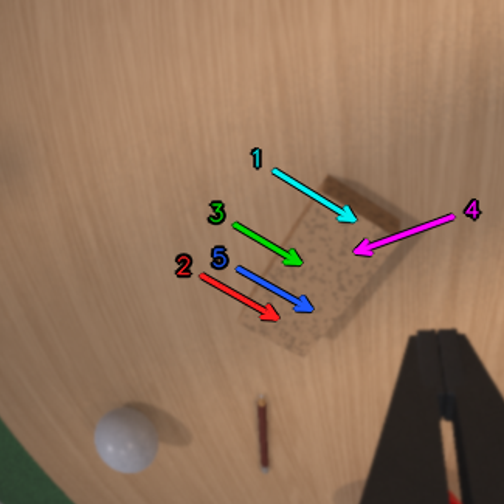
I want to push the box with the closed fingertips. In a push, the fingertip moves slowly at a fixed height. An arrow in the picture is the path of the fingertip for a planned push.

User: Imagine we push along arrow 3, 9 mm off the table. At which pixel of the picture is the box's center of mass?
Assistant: [313, 273]

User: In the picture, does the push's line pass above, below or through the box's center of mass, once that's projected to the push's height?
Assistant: Through it

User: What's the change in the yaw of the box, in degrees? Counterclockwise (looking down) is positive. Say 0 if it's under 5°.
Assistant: 0
